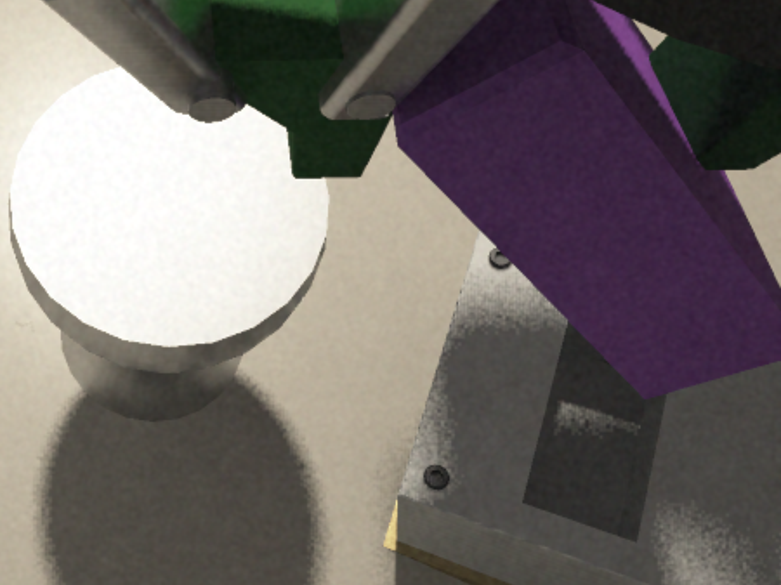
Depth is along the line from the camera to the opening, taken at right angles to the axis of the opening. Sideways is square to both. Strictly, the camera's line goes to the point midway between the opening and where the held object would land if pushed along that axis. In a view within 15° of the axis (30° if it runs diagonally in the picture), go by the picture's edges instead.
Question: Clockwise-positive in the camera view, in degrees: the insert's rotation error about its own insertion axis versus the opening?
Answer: -25.1°
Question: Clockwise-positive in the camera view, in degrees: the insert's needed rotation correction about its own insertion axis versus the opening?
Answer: 25.1°
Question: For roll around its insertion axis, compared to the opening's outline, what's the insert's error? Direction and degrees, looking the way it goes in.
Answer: Counterclockwise 25.1°
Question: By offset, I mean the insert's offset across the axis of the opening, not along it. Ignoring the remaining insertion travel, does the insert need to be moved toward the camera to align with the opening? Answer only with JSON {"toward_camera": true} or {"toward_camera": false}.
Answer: {"toward_camera": true}
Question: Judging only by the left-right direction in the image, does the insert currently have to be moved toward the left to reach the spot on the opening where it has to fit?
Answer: No
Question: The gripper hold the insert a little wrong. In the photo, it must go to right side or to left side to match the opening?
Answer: Right side
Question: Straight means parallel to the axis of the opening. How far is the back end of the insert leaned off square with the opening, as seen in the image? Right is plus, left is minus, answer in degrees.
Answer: -31.7°
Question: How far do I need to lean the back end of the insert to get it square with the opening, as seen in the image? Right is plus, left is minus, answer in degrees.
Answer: 31.7°
